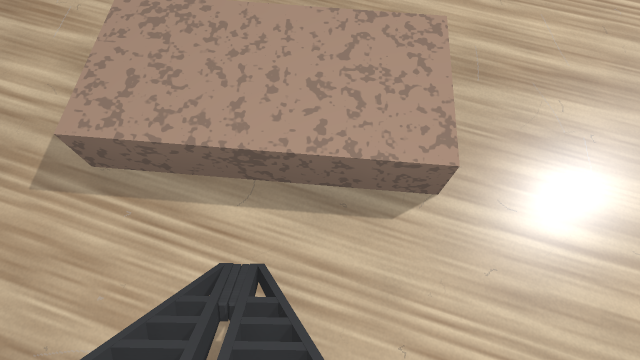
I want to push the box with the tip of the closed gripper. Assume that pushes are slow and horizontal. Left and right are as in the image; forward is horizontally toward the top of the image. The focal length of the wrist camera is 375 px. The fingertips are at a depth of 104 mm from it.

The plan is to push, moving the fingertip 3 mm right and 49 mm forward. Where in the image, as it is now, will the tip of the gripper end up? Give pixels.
[265, 123]

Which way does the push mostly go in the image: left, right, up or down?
up

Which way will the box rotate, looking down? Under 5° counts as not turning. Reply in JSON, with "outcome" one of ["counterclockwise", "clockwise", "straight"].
{"outcome": "straight"}
